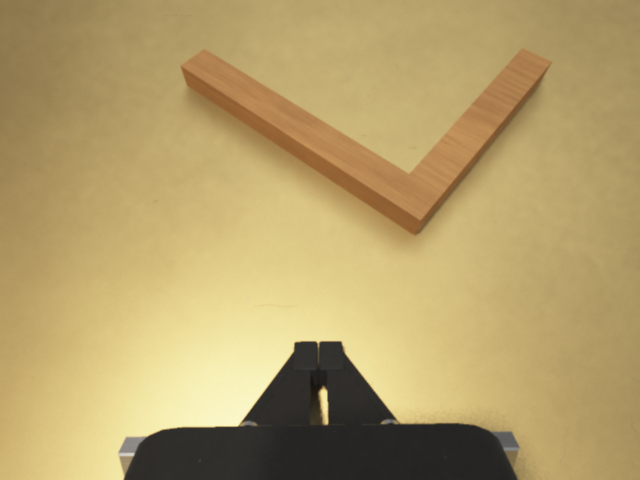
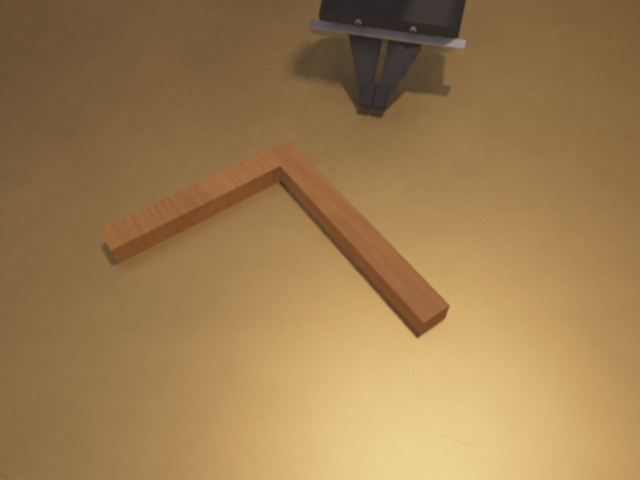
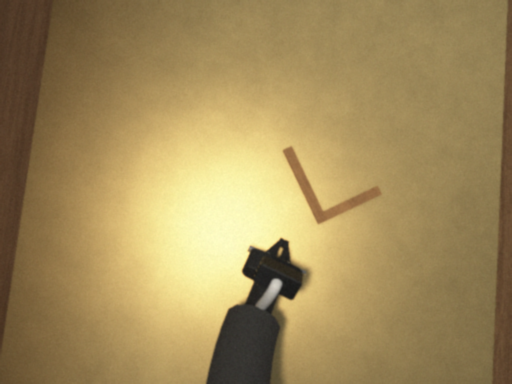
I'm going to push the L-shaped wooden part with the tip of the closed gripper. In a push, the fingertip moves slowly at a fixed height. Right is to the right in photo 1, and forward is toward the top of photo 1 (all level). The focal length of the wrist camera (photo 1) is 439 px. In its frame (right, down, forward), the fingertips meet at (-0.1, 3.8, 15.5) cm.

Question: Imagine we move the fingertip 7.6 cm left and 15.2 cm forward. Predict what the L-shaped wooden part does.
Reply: It slides along with almost no turn.

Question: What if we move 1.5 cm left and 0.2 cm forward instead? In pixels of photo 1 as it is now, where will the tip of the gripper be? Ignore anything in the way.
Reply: (277, 344)
